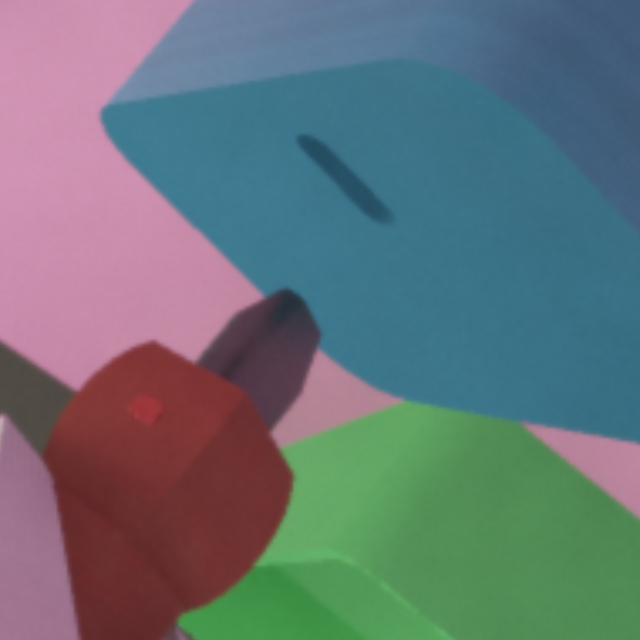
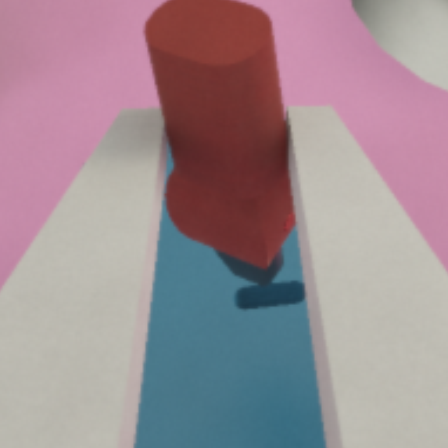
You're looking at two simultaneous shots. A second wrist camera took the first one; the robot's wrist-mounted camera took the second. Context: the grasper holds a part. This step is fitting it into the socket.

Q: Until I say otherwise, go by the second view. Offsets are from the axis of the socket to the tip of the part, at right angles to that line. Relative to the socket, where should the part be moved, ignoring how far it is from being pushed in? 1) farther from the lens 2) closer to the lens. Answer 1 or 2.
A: 1
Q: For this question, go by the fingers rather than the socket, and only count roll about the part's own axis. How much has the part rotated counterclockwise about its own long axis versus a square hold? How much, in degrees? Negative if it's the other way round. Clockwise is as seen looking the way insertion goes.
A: -32
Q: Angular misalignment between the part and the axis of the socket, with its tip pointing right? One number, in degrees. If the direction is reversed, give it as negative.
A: -1
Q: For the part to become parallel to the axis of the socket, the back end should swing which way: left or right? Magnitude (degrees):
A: 1 degree left
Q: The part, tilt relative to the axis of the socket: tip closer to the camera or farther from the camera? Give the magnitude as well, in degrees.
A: 1 degree farther
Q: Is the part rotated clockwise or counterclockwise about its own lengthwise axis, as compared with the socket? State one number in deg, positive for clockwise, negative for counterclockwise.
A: 32
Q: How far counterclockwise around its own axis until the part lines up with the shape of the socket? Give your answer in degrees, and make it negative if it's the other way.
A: 32
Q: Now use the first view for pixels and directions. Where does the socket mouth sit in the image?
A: x=346, y=180
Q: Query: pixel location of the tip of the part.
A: x=302, y=312
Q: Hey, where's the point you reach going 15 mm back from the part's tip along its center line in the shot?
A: x=187, y=453
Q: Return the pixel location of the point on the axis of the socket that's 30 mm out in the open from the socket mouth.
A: x=132, y=450
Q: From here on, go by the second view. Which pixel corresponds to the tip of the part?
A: x=252, y=274
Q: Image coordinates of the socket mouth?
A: x=270, y=295
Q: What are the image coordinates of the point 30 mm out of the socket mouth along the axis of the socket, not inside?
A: x=242, y=161
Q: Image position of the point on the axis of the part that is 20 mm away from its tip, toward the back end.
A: x=235, y=181
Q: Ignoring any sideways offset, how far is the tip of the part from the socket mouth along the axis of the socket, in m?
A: 0.0135 m
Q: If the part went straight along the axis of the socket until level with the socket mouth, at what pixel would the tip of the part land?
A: x=264, y=331
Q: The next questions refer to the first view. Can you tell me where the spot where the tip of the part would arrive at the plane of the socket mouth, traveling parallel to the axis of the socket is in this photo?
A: x=399, y=188
